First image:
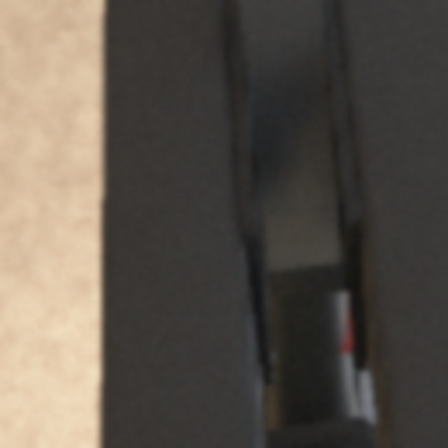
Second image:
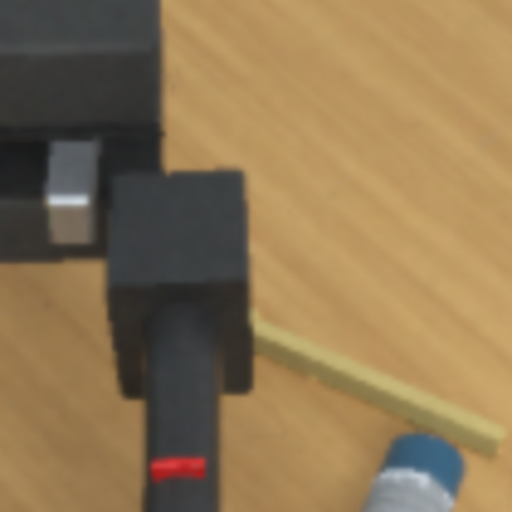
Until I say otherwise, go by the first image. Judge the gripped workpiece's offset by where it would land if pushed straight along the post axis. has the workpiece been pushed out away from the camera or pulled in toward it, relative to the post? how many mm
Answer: pushed out away from the camera, 10.0 mm

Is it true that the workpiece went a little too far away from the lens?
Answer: Yes
